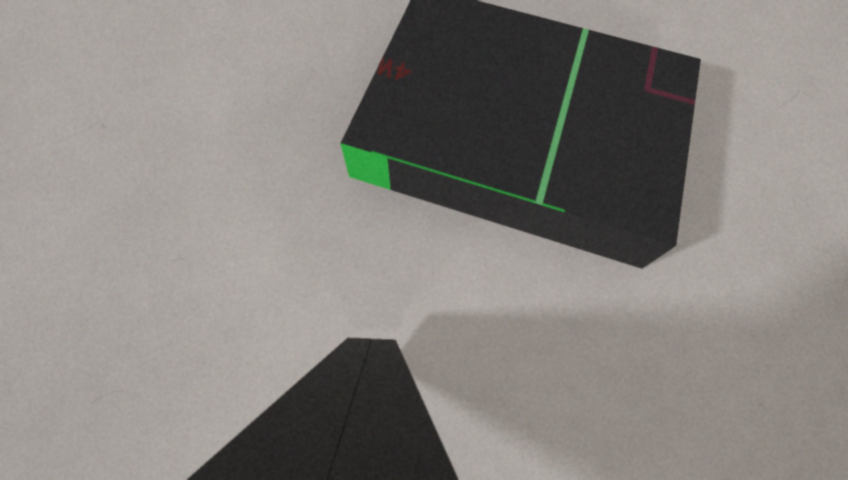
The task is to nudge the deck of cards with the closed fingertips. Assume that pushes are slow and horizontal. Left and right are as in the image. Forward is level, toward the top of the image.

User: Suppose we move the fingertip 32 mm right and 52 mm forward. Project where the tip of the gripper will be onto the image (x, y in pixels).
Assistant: (497, 160)

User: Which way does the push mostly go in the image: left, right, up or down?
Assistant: up

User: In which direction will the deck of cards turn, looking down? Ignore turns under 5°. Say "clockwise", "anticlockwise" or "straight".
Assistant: straight

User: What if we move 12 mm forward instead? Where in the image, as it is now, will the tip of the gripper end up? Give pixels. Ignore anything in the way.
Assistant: (374, 306)

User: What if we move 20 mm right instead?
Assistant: (462, 357)
